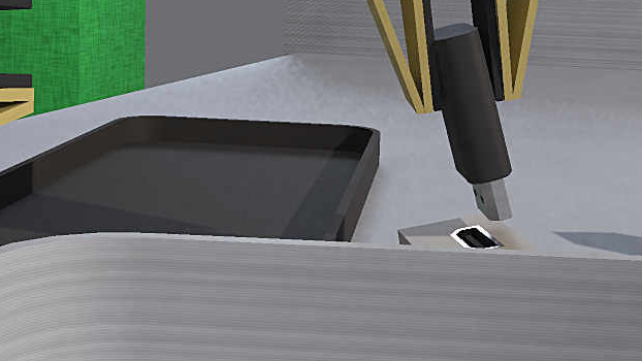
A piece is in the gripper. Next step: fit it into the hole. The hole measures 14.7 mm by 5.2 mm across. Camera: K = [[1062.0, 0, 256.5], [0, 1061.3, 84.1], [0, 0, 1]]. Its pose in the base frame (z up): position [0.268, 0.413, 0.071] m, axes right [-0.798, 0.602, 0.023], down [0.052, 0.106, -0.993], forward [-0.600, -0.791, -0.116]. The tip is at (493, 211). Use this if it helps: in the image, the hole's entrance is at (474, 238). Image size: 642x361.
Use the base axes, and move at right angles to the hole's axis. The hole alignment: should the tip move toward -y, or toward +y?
+y
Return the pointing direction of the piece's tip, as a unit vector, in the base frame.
[-0.25, 0.14, -0.96]
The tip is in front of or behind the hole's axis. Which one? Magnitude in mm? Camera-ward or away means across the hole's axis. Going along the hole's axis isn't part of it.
Behind, 6.9 mm
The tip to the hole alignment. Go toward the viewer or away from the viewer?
Toward
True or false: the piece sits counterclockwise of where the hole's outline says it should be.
False.
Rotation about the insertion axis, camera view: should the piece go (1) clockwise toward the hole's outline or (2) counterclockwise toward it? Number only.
2
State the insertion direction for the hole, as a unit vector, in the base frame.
[-0.16, 0.09, -0.98]
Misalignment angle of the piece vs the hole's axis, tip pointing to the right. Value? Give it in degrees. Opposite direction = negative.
6
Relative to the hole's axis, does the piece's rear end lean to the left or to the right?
Left
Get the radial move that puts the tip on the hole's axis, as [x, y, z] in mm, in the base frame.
[8.1, 1.4, -1.2]
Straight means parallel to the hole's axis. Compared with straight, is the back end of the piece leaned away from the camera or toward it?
Toward the camera
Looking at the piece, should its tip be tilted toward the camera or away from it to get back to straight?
toward
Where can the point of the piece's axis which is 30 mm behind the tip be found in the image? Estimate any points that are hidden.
(460, 77)
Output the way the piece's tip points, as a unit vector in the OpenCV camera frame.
[0.26, 0.95, 0.15]
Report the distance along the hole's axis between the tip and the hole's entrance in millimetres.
3.3 mm
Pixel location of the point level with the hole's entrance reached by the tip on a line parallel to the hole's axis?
(495, 226)
